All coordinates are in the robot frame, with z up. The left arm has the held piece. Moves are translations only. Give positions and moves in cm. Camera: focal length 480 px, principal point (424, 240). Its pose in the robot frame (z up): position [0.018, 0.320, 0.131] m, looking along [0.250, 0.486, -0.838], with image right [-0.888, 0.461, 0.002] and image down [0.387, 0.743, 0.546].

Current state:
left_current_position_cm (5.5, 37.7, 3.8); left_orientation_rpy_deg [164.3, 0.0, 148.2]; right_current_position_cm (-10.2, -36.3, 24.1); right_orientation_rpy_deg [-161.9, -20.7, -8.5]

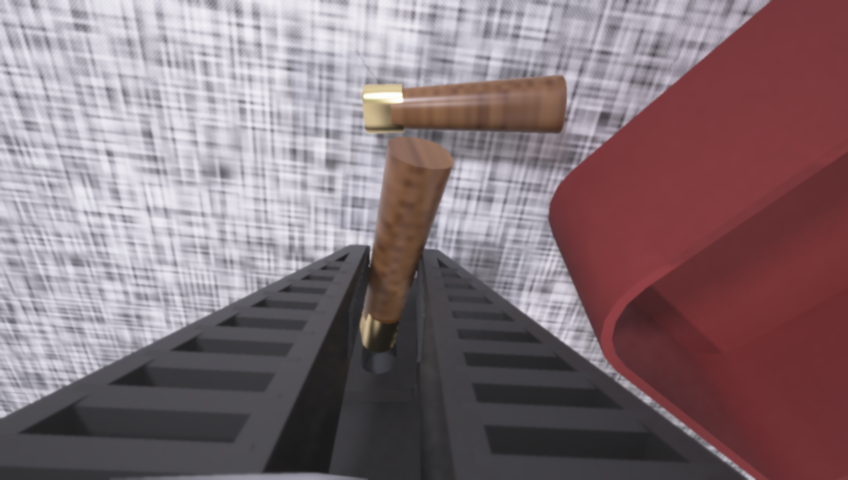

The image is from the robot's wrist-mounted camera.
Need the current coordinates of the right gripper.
(-10.2, -36.3, 24.1)
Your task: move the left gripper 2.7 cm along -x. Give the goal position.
(2.8, 37.7, 3.8)
